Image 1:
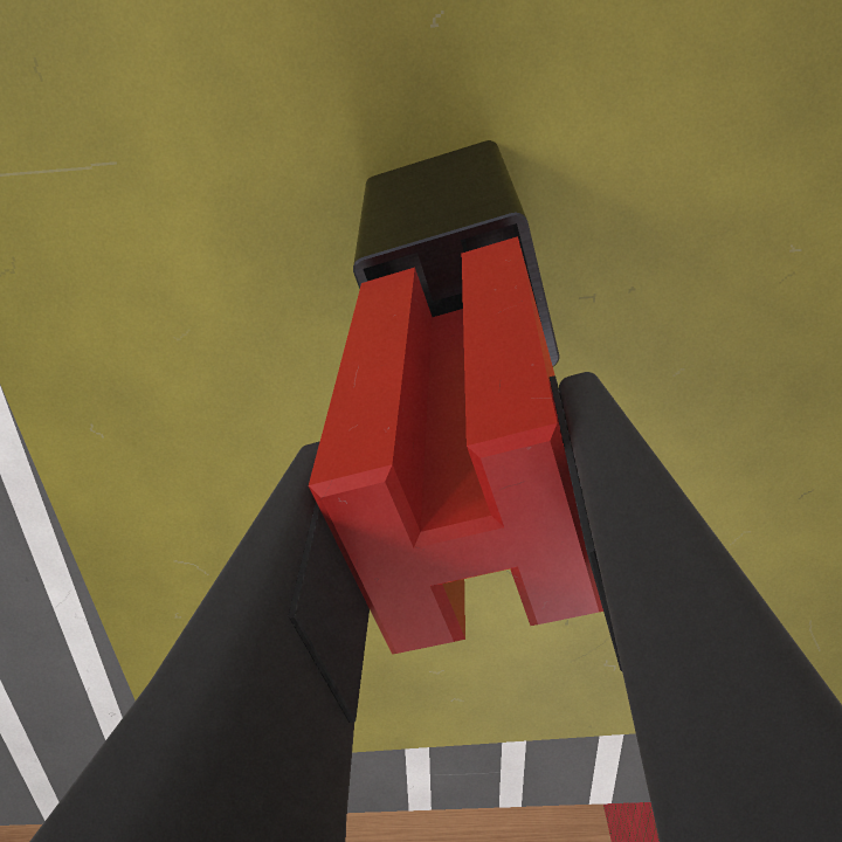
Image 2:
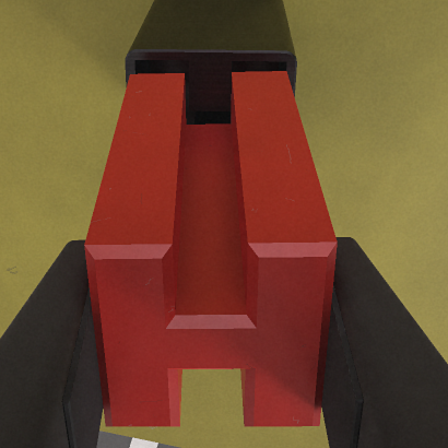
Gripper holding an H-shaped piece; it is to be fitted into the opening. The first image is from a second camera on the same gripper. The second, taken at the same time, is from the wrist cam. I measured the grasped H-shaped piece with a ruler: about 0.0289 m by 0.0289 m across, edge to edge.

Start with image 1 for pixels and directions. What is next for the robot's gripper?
Tilt the H-shaped piece's back end 3° to the right, pivoting on its tip. Then guide it straight in.
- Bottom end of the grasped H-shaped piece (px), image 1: (461, 328)
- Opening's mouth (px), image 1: (460, 316)
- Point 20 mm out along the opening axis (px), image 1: (466, 366)
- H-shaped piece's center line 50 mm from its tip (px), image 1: (464, 490)
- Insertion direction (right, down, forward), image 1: [-0.02, -0.54, 0.84]
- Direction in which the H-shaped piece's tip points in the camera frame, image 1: [0.03, -0.53, 0.85]
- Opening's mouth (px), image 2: (209, 132)
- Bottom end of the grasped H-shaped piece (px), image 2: (208, 142)
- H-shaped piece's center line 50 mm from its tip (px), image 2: (210, 287)
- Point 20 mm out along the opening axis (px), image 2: (205, 173)
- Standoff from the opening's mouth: 5.4 mm
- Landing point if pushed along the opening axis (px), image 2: (209, 132)
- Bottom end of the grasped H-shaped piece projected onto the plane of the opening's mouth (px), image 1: (459, 316)
